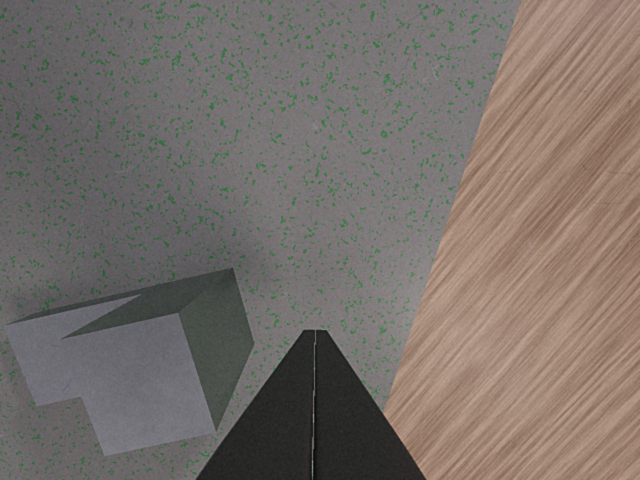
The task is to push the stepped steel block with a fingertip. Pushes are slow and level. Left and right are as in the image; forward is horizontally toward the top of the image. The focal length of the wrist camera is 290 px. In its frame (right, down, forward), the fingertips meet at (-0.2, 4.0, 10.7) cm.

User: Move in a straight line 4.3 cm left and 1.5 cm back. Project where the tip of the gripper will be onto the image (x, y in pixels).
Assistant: (201, 384)

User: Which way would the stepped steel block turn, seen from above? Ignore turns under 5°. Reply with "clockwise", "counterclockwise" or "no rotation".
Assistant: clockwise
